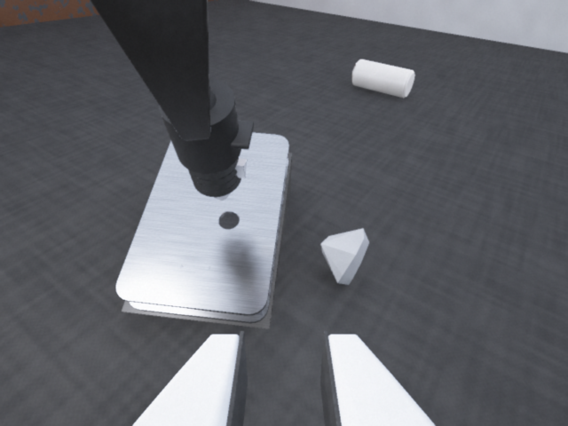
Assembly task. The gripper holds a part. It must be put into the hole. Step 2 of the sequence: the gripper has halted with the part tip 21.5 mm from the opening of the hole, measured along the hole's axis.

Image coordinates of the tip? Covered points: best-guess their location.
[222, 195]
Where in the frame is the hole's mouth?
[228, 220]
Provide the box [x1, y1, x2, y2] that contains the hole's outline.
[218, 211, 239, 229]
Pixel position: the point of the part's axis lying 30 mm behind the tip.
[209, 148]
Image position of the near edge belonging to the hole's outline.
[231, 228]
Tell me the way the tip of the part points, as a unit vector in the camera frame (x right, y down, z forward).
[-0.01, 0.51, 0.86]
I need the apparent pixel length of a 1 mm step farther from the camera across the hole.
1.8
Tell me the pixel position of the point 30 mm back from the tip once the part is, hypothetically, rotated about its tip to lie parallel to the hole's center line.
[209, 147]
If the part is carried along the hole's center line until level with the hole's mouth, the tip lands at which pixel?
[228, 221]
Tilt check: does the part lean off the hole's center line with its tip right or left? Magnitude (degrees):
Right, 0.3 degrees
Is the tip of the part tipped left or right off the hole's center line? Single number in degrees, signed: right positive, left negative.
0.3
